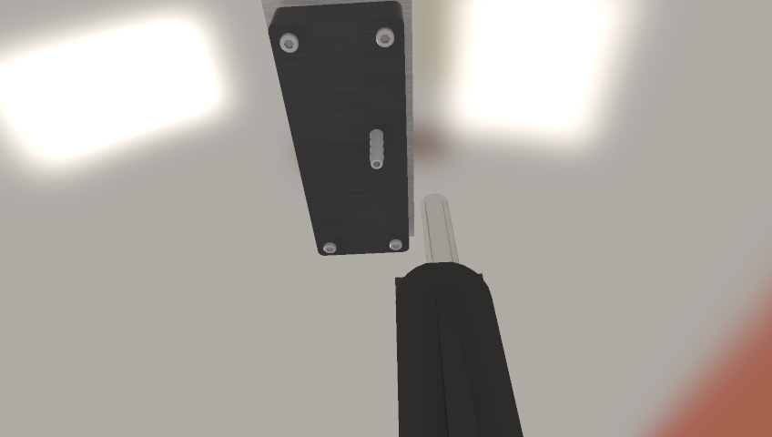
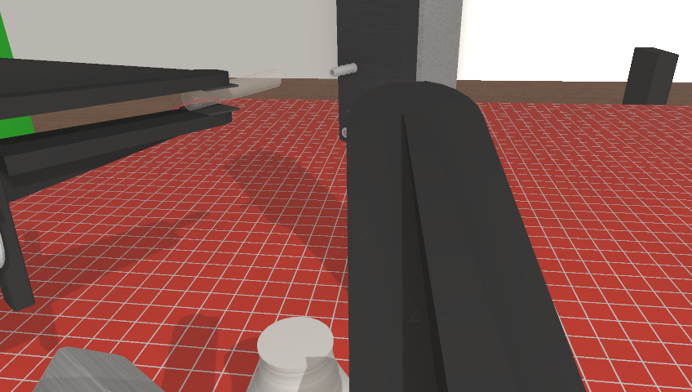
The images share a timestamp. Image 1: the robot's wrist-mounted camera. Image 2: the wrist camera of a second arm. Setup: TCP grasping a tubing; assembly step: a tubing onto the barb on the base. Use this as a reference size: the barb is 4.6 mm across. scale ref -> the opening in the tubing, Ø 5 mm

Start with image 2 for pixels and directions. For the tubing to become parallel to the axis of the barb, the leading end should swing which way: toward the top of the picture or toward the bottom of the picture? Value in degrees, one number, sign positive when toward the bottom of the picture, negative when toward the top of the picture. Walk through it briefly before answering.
Leading end at (275, 78)
30 mm back along its center line: (221, 92)
If it were straight, that would be at (221, 89)
The difference has a component of 2.7 px toward the bottom of the picture
At about 2.57 px/mm, that's 2.7 / 2.57 = 1.1 mm
Its rear end leans asin(1.1 / 30) = 2° that way, so its leading end points toward the top of the picture
Answer: +2
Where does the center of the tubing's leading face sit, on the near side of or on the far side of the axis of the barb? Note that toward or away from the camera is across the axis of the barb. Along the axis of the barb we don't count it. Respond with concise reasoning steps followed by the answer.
Image 2: leading end at (275, 78), barb at (332, 72)
Image 1: leading end at (433, 204), barb at (376, 164)
Let g be the gap along the axis, d the offset away from image 2's camera, and s the offset downward in image 2
s ≈ -2.9 mm
In image 2 it looks 25.2 mm out along the axis: 0.66 g + 0.75 d + 0.01 s = 25.2
In image 1 it looks 15.7 mm across the axis (right is positive): 0.95 d - 0.3 s = 15.7
Solving: g = 20.5 mm, d = 15.6 mm
Answer: far side
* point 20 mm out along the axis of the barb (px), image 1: (377, 208)
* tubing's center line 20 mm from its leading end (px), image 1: (441, 256)
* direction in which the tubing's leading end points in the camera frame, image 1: [-0.02, -0.68, 0.73]
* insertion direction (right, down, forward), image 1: [-0.02, -0.71, 0.71]
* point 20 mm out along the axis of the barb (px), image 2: (301, 79)
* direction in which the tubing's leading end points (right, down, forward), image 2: [0.63, -0.36, 0.69]
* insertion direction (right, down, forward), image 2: [0.63, -0.33, 0.71]
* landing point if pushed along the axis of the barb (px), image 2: (307, 71)
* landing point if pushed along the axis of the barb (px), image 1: (427, 159)
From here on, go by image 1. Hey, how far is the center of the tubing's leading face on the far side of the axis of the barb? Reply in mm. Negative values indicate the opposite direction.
-0.5
